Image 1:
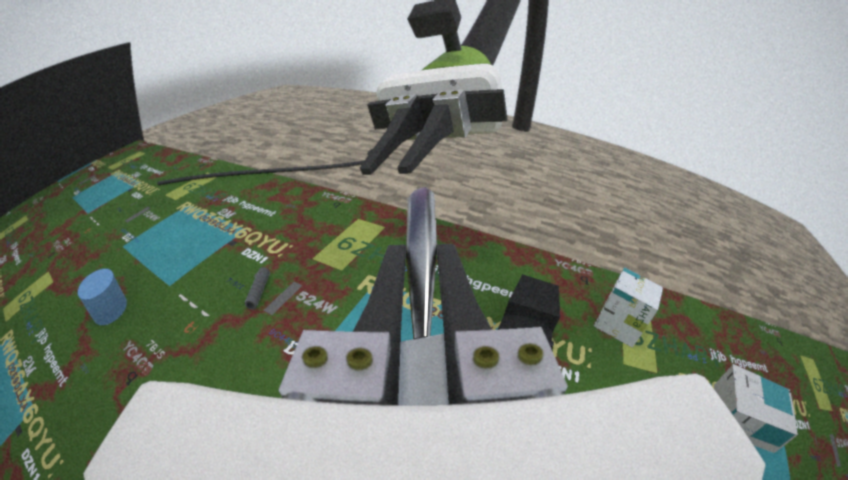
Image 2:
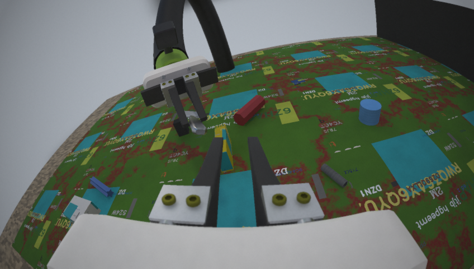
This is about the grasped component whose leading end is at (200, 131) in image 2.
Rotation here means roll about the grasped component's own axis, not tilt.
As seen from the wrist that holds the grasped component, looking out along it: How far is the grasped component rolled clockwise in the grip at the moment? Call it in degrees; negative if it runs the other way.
-23

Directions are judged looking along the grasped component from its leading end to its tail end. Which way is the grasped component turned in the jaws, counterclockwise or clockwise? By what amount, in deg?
23° clockwise

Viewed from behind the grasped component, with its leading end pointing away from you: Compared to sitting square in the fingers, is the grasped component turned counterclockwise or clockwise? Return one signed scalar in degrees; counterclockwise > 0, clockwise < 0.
23

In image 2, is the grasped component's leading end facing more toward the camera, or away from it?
Toward

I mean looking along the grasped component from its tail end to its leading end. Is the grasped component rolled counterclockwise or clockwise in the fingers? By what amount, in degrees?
23° counterclockwise
